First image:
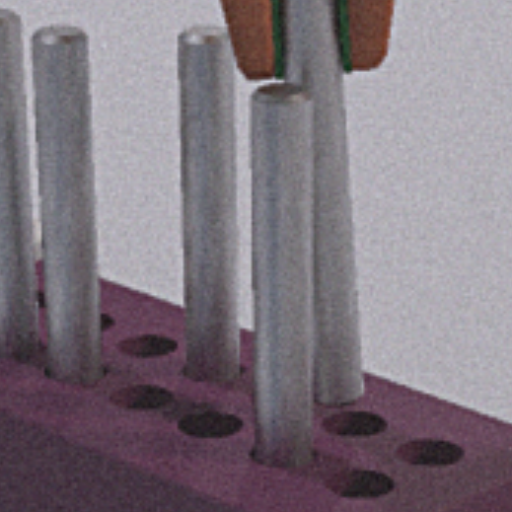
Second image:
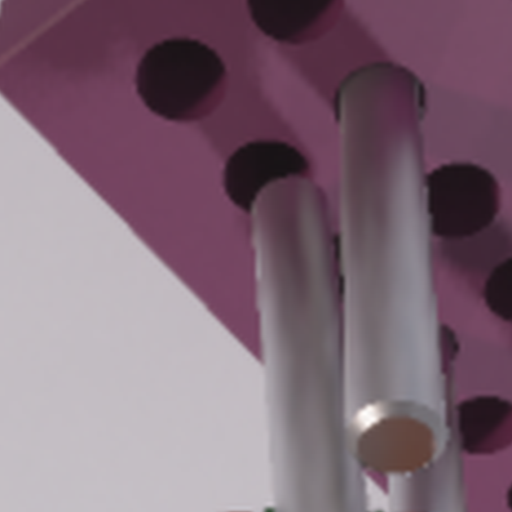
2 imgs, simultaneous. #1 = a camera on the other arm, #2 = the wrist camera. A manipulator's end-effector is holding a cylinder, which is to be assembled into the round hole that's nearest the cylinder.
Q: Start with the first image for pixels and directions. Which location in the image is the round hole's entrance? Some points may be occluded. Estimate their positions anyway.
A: (354, 423)

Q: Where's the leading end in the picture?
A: (336, 398)

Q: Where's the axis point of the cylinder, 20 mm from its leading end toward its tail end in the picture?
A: (321, 191)

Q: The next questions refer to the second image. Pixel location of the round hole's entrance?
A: (266, 178)

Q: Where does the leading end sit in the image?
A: (290, 204)

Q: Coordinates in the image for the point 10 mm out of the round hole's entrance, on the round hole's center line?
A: (263, 264)

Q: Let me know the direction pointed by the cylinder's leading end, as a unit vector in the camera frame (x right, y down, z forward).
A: [0.00, -0.71, 0.71]

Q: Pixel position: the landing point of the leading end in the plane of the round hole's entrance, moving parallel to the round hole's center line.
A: (290, 184)

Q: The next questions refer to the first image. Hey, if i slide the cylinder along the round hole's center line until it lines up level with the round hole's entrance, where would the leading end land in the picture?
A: (335, 422)

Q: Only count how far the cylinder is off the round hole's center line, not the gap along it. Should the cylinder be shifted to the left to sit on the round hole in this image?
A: No

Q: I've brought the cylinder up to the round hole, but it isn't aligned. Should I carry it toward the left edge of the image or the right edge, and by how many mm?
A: The right edge, 1.7 mm

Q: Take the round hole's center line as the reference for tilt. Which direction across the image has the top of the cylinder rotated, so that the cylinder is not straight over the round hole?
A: Left

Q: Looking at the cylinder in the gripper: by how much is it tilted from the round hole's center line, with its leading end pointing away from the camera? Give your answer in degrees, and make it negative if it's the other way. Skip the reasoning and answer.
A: 1
